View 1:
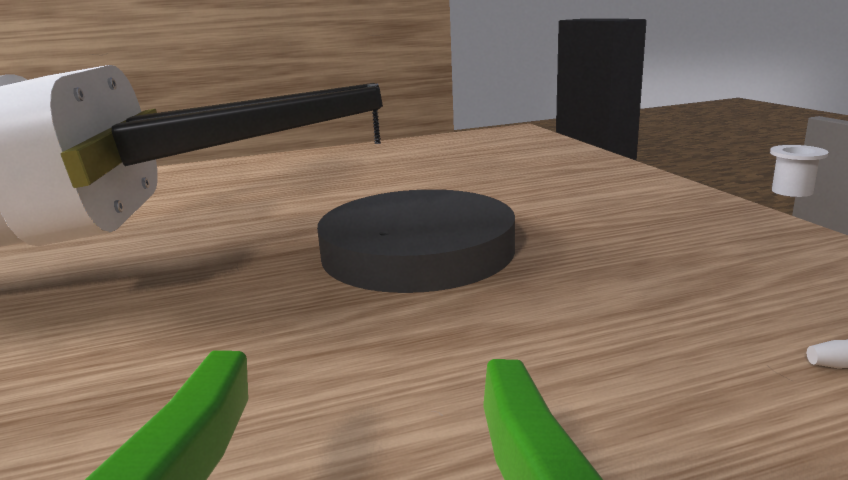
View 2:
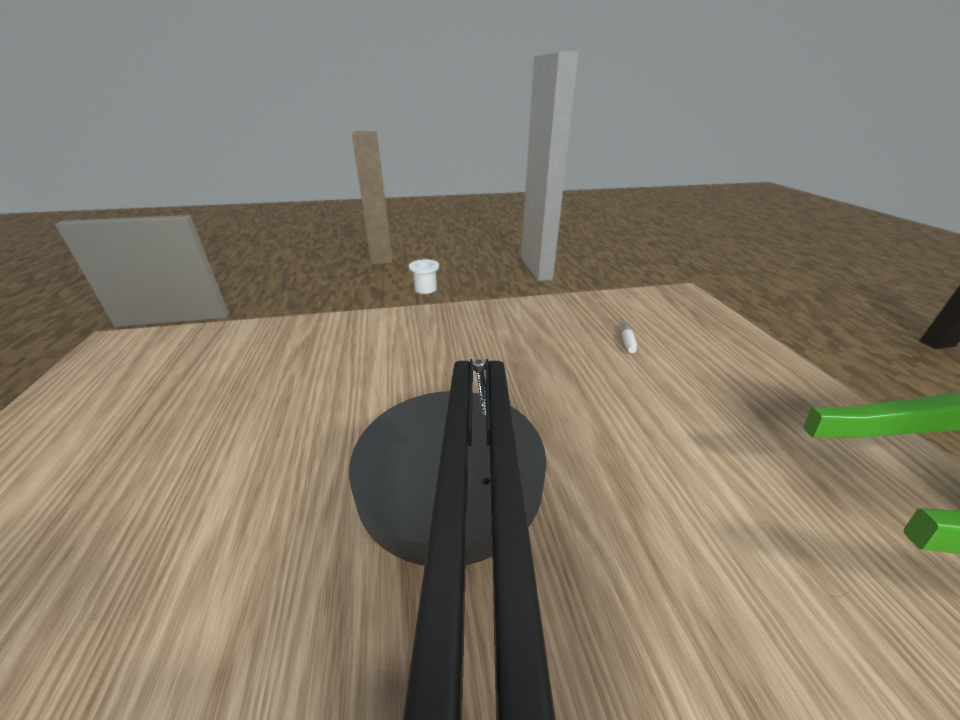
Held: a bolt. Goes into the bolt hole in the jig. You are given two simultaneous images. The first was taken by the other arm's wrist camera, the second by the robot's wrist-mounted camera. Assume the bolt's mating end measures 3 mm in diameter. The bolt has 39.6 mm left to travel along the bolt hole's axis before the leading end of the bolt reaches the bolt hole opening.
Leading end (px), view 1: [377, 143]
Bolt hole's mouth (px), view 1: [384, 233]
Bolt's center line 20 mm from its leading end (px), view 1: [373, 94]
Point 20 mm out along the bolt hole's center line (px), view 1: [380, 189]
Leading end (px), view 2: [485, 412]
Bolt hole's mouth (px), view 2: [485, 480]
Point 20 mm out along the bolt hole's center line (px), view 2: [486, 448]
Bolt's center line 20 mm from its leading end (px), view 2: [480, 371]
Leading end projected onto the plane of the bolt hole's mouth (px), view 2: [484, 479]
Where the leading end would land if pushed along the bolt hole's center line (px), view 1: [384, 233]
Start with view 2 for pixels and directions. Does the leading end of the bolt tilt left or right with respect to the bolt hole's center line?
Right
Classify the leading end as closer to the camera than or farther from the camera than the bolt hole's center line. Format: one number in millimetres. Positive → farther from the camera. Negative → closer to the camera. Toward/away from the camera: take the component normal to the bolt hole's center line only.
0
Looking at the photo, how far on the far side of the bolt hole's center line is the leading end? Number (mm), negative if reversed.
0
